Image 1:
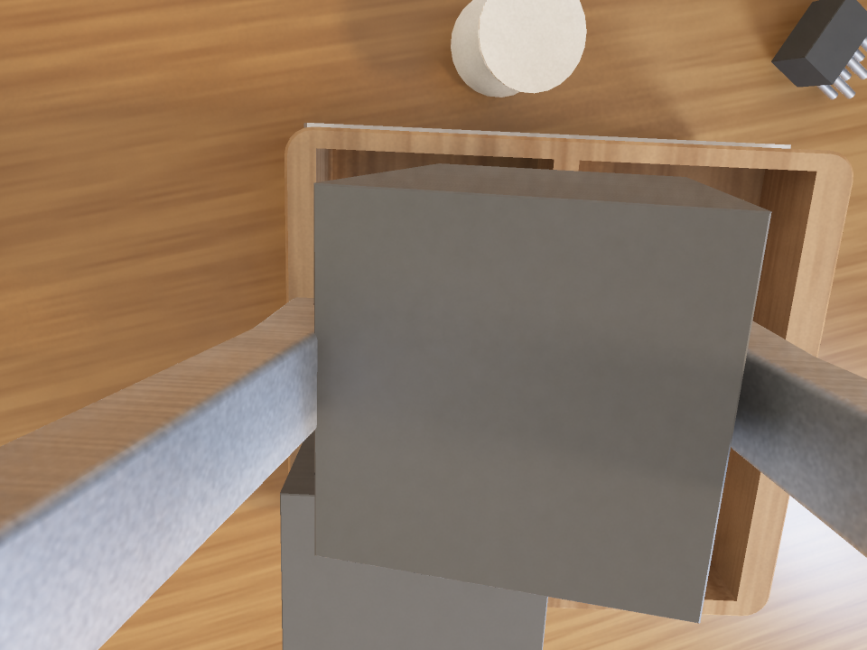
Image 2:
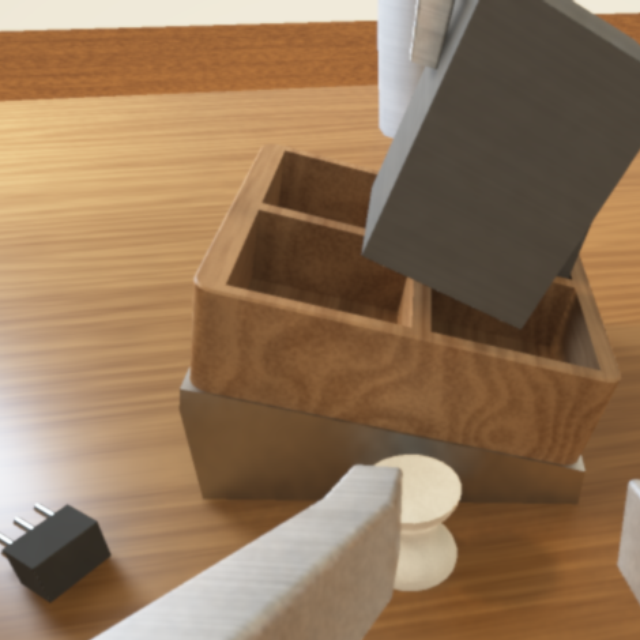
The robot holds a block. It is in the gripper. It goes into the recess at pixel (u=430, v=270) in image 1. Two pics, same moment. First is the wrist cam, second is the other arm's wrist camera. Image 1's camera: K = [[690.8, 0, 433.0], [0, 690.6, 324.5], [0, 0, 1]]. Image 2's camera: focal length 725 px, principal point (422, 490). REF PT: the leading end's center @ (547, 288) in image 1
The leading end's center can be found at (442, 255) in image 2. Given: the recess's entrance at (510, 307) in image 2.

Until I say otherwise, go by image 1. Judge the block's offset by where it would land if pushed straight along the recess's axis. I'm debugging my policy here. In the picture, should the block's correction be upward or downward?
Upward

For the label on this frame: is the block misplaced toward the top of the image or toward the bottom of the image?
Bottom
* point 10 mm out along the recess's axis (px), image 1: (429, 278)
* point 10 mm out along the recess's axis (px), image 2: (519, 282)

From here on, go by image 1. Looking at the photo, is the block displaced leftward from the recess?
No
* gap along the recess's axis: 12.5 mm
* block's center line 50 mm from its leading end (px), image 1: (529, 347)
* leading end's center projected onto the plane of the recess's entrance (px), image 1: (540, 278)
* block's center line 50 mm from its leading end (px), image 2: (519, 111)
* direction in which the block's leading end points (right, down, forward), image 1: [0.22, -0.25, 0.94]
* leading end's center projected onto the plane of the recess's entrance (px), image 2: (433, 288)
